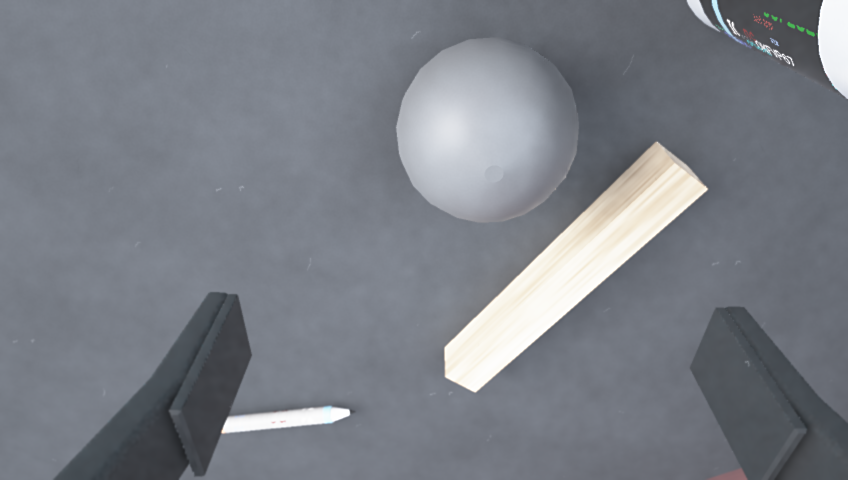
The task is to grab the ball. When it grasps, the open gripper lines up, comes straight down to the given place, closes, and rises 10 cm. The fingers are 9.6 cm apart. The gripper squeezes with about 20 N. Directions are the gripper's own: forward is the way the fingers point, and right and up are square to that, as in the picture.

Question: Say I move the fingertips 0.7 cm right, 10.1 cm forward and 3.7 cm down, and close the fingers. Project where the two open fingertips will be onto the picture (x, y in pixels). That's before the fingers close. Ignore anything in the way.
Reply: [352, 221] and [588, 228]

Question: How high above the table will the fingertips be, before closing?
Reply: 4.7 cm

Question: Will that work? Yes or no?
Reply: No
